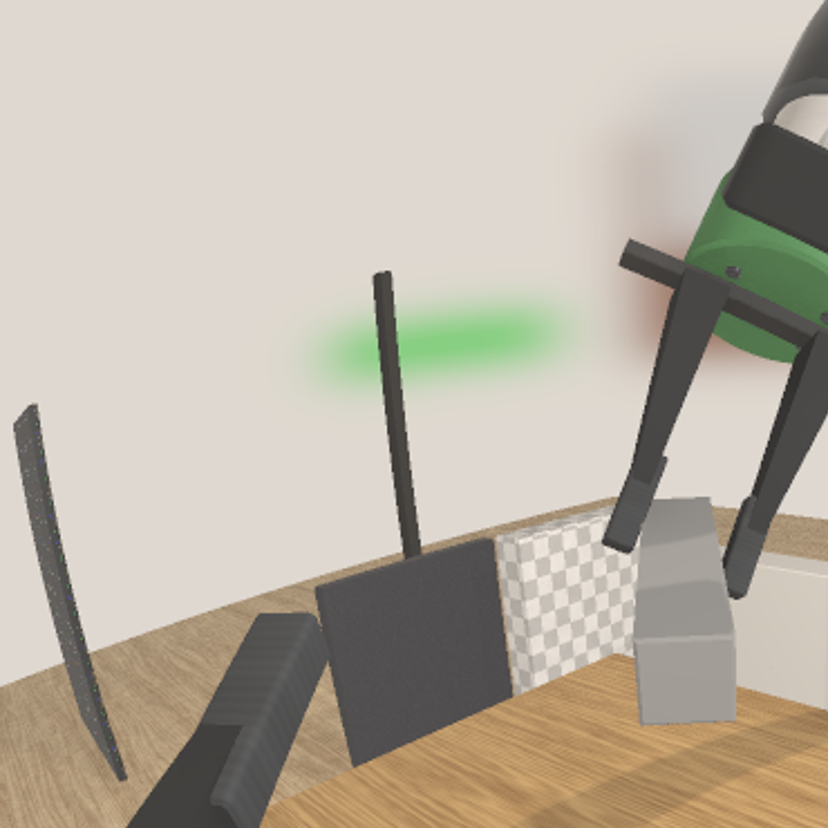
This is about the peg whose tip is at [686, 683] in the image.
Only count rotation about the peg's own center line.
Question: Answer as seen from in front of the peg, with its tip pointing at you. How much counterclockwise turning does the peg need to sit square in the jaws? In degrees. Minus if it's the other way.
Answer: -27

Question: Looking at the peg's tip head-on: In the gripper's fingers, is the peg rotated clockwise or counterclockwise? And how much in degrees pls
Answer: counterclockwise, 27°
